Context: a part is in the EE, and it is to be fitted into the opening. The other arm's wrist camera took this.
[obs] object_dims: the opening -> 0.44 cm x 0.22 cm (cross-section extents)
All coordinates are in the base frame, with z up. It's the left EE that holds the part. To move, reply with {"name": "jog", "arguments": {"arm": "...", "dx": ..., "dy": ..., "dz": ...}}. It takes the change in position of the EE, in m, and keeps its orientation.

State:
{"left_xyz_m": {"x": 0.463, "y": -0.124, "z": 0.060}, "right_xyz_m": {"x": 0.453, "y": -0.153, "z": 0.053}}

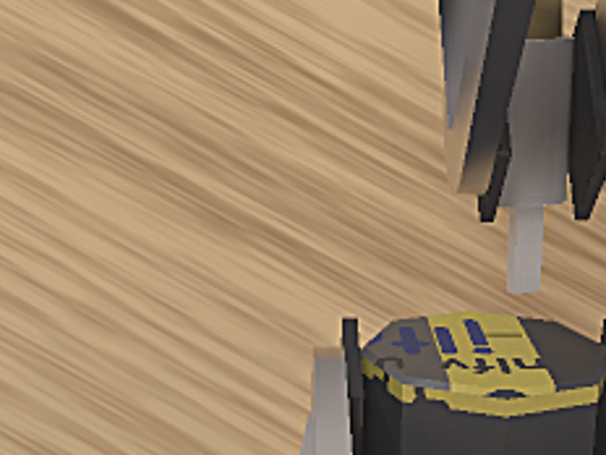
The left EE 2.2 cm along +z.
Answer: {"name": "jog", "arguments": {"arm": "left", "dx": 0.000, "dy": 0.000, "dz": 0.022}}
